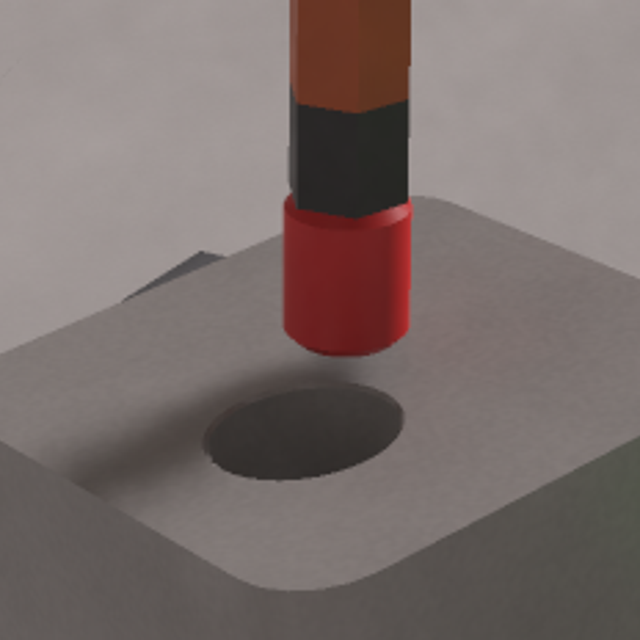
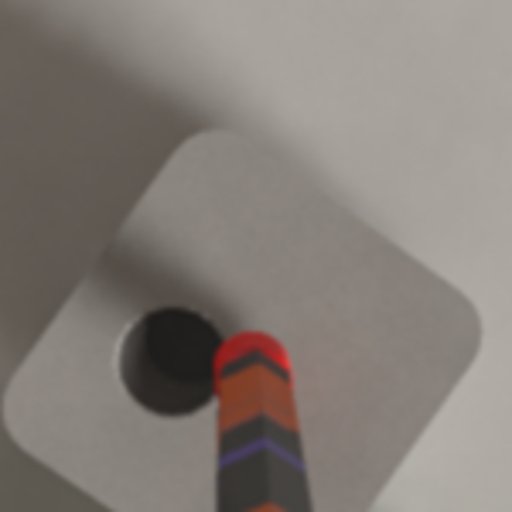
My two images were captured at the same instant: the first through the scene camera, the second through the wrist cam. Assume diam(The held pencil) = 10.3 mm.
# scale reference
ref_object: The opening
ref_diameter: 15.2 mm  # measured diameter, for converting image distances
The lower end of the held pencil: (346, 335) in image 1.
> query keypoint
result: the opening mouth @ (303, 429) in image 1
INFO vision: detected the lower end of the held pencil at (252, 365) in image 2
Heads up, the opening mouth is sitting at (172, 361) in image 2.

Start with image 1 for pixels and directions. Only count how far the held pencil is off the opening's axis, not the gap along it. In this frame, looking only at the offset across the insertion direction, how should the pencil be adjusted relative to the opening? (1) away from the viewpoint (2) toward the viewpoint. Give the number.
2

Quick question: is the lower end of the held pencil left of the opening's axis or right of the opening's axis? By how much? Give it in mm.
right, 4 mm

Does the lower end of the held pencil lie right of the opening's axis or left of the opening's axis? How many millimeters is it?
right, 4 mm

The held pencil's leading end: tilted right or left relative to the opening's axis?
left

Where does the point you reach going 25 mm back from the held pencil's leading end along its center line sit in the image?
(349, 47)

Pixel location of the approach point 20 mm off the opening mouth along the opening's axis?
(271, 197)

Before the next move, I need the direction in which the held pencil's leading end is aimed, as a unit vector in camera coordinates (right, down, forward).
[-0.04, 0.94, 0.33]

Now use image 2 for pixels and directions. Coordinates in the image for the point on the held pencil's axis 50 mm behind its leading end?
(259, 468)

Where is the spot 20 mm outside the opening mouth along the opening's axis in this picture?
(160, 377)

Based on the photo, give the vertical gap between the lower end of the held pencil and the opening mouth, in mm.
3 mm

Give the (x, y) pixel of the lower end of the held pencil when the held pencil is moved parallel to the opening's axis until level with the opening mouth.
(252, 363)

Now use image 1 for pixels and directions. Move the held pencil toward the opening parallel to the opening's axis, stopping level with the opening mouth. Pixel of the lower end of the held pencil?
(349, 363)

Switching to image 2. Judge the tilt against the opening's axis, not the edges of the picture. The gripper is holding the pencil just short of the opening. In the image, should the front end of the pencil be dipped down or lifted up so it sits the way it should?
down

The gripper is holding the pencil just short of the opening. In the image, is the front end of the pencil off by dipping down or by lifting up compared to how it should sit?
up
